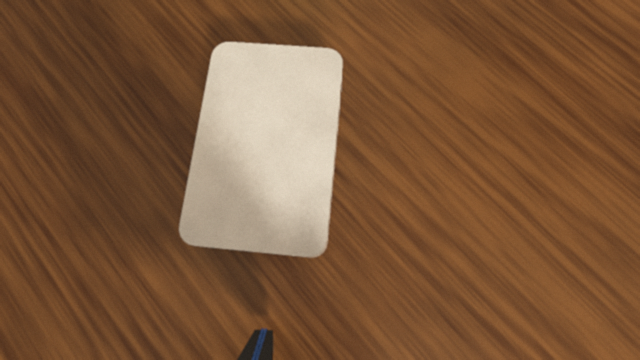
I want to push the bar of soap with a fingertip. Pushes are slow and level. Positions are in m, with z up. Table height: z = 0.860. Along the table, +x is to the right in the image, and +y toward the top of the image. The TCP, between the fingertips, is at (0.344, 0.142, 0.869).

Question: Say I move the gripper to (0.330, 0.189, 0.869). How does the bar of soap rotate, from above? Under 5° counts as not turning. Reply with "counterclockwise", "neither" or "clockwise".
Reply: clockwise

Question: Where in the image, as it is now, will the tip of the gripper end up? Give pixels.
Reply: (234, 208)

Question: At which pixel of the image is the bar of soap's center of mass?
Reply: (270, 150)
